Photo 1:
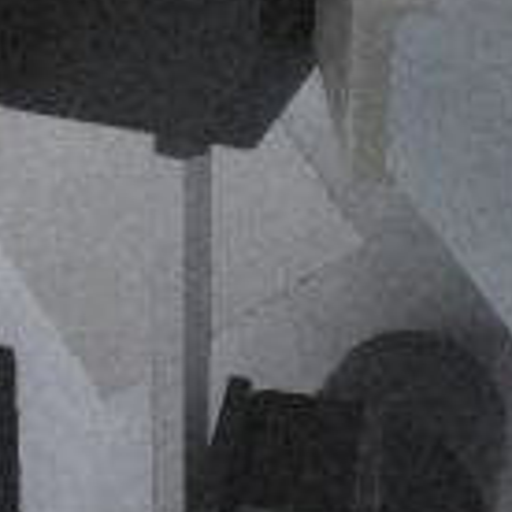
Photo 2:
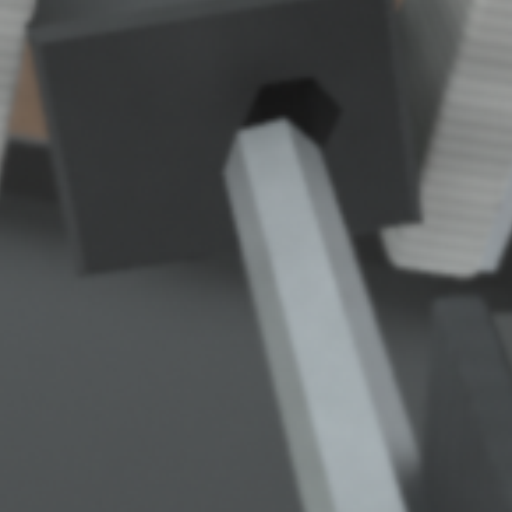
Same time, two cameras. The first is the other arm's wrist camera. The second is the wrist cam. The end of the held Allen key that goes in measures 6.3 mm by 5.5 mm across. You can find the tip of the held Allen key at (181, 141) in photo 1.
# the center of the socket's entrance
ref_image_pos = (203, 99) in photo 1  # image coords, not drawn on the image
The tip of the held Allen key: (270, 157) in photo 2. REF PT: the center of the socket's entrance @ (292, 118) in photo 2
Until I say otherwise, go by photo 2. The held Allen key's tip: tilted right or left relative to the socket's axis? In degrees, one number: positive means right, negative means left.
0
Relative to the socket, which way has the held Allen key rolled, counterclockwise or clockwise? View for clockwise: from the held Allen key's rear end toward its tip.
Counterclockwise
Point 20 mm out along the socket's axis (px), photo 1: (198, 294)
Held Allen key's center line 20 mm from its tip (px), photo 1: (180, 329)
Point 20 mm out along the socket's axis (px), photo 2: (340, 281)
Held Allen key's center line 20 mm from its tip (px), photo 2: (321, 338)
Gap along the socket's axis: 4.6 mm
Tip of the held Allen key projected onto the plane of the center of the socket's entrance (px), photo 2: (261, 123)
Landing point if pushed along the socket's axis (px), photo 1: (182, 95)
